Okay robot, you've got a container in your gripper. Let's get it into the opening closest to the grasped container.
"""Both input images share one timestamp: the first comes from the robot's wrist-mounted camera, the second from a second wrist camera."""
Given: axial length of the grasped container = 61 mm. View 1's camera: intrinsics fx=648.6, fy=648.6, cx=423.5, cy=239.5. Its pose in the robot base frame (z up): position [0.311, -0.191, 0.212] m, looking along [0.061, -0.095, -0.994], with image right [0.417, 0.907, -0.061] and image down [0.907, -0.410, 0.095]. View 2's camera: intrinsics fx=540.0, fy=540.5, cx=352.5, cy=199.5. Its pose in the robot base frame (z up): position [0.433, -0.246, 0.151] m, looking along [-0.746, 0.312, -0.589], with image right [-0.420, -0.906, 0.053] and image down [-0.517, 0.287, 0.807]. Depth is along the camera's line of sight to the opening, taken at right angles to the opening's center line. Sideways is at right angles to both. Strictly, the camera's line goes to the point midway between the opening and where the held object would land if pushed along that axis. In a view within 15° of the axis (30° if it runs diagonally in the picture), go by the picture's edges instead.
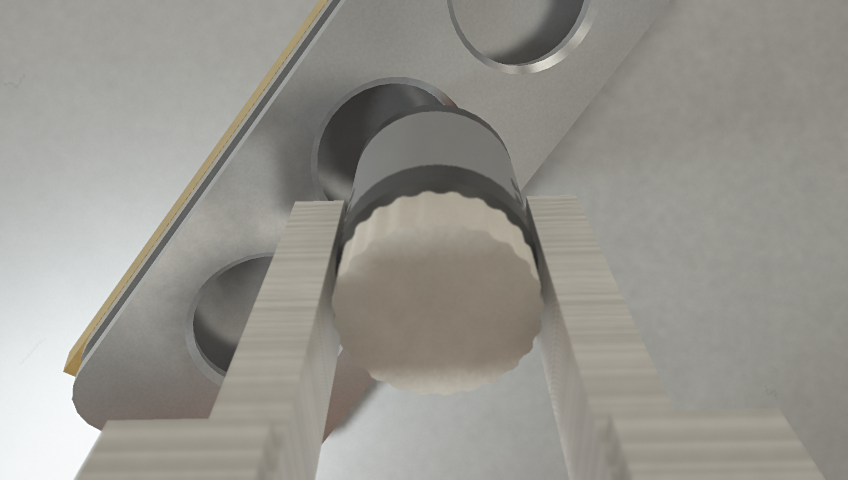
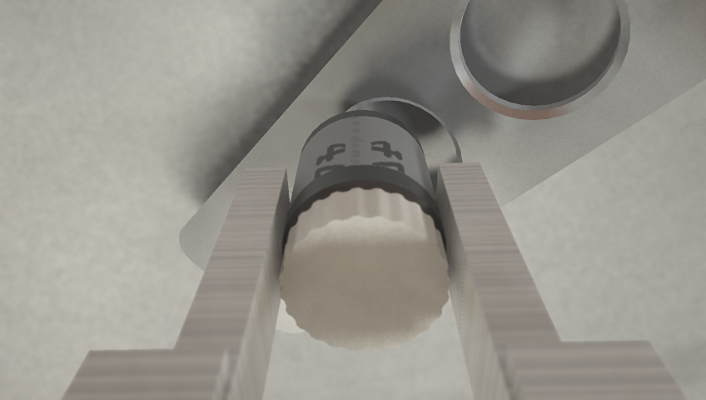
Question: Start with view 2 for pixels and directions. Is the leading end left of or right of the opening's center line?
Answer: left
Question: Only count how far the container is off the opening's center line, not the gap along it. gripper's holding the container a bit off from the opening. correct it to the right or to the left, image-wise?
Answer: to the right
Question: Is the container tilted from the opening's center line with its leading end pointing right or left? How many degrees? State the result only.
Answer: left, 14.1 deg
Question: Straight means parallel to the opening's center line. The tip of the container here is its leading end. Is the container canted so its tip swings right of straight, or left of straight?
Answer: Left
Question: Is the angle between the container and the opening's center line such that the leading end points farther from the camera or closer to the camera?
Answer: farther
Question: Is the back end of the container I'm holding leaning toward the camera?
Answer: Yes.
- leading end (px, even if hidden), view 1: (434, 176)
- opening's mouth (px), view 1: (394, 162)
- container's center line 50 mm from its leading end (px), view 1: (436, 281)
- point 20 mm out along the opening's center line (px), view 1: (417, 183)
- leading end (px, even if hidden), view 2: (362, 167)
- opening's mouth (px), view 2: (393, 160)
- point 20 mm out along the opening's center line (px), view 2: (376, 193)
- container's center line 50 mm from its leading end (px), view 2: (364, 258)
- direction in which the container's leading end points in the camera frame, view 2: [0.00, -0.50, 0.87]
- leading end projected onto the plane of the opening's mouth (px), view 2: (371, 151)
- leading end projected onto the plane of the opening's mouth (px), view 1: (422, 166)
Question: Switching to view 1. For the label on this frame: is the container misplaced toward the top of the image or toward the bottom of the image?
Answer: Bottom
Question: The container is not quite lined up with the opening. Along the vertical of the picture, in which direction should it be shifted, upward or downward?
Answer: Upward
